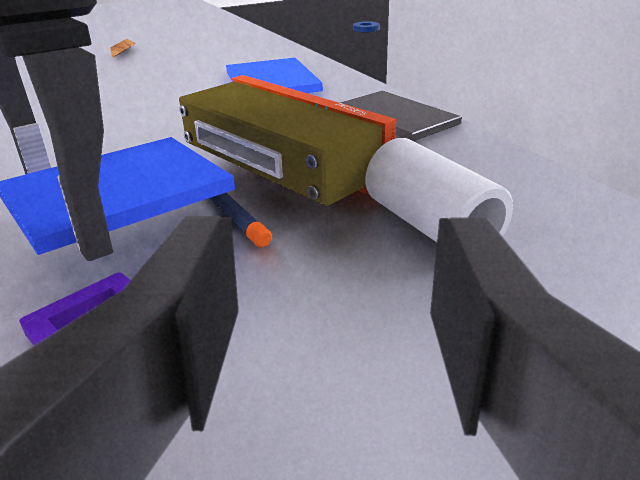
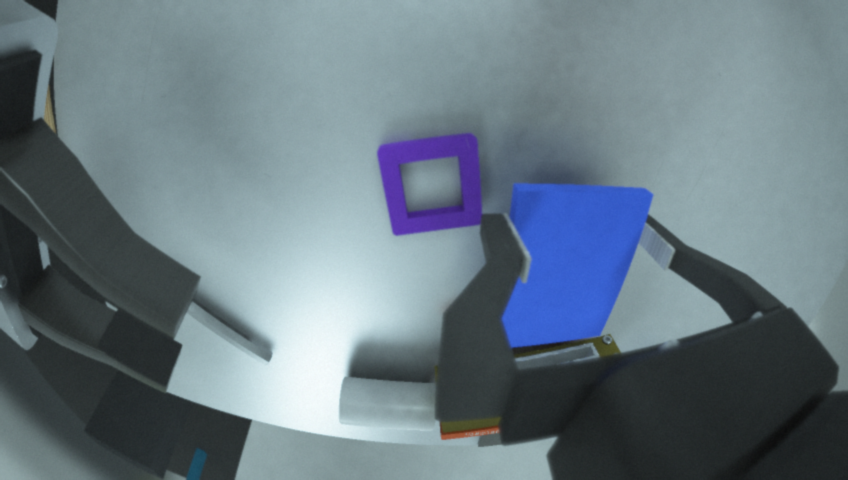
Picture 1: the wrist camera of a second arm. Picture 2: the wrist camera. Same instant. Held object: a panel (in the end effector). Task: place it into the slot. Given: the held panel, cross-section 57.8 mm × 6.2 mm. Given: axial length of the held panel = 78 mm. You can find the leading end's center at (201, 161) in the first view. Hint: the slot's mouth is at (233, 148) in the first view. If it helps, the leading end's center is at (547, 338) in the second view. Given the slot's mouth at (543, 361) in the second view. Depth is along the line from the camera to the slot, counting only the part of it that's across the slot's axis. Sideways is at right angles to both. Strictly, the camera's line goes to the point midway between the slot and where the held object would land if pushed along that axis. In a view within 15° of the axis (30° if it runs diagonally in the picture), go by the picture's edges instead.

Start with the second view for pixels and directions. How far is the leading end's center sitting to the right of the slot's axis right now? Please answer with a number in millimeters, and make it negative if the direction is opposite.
-0.2
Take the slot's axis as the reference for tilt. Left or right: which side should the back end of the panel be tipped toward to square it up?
Left
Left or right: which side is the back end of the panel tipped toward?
Right
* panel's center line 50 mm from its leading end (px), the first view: (88, 193)
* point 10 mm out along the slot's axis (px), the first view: (216, 154)
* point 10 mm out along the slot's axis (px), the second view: (546, 349)
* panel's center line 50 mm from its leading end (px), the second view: (575, 253)
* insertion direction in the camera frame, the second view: [0.12, 0.85, 0.50]
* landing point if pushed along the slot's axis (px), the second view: (543, 361)
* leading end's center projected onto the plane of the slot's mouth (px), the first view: (234, 148)
